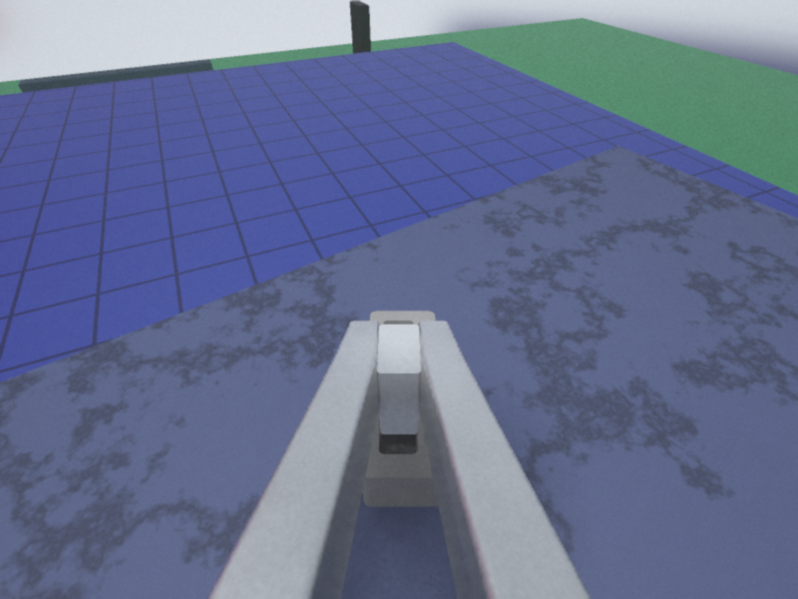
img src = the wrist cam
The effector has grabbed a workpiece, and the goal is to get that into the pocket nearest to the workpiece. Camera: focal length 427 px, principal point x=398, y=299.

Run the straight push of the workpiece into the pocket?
Yes. It's lined up and straight, so guide it straight in.
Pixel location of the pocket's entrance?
x=398, y=427
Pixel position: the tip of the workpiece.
x=399, y=409
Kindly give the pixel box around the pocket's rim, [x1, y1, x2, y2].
[378, 404, 418, 454]
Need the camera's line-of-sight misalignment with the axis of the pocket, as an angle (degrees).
30
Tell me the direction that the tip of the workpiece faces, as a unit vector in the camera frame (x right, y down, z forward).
[0.00, 0.73, 0.68]
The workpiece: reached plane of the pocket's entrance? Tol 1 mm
no
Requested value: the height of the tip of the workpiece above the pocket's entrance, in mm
10
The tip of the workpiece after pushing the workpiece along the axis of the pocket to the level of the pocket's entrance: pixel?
x=398, y=426
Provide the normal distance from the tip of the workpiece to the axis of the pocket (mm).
0
